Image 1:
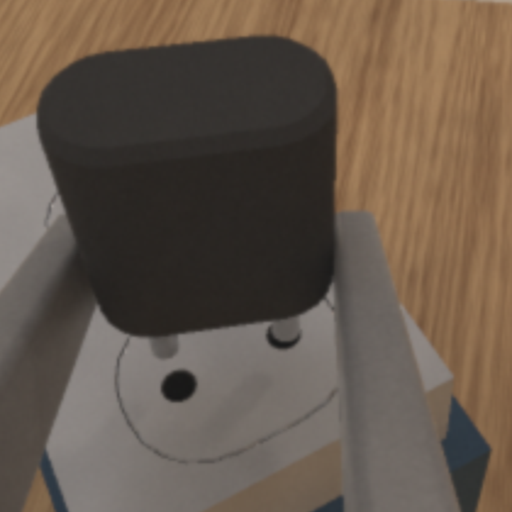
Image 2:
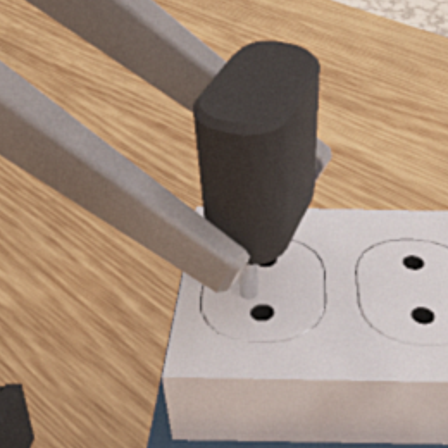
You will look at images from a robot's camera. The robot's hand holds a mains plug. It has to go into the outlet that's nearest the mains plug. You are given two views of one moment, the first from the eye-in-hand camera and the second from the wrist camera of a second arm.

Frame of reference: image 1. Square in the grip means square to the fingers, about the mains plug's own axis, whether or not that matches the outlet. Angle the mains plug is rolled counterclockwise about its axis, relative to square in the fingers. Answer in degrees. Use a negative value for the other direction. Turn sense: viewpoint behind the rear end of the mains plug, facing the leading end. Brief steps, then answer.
Across its leading end, its midline runs from (152, 350) to (298, 329)
Square in the fingers, that would run from (152, 341) to (299, 339)
So it's rolled about 9° counterclockwise
Answer: 9

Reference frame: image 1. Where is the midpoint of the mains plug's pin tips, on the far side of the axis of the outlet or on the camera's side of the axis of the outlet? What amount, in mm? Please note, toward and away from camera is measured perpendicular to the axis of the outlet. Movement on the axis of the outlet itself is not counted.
0.0 mm

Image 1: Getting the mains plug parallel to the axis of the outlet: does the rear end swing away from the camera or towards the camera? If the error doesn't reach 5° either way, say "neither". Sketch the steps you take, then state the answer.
If it were straight, the mains plug would be seen about 32° from end-on
It's seen about 33° from end-on
Its rear end leans 33 - 32 = 1° away from the camera, so its leading end points towards the camera
Answer: neither

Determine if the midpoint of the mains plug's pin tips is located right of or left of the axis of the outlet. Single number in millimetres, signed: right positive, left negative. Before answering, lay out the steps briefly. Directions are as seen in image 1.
Leading end at (226, 340), outlet at (232, 359)
Gap along the axis ≈ 6.3 mm
Pushed straight in, it lands at (232, 359)
Its miss has a component of 0.1 px left
Scale that way ≈ 6.16 px/mm
Offset = 0.1 / 6.16 = 0.0 mm
Answer: 0.0

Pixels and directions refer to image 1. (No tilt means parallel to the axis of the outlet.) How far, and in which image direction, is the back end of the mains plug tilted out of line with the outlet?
4° to the right

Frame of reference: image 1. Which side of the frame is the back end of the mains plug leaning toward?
Right

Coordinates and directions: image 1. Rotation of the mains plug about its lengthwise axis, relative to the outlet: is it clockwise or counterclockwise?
Clockwise

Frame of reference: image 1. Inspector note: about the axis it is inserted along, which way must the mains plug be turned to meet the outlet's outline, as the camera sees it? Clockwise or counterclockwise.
counterclockwise
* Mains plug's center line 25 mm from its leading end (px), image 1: (210, 240)
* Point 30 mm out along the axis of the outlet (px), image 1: (199, 252)
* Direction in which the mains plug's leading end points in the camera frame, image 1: [0.01, 0.62, 0.78]
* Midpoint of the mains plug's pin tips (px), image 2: (263, 266)
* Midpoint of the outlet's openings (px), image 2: (264, 285)
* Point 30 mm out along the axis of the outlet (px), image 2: (262, 186)
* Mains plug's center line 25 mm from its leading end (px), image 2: (261, 186)
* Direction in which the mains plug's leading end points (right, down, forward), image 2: [-0.02, 0.72, 0.70]
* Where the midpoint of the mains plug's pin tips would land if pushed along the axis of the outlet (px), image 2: (264, 285)
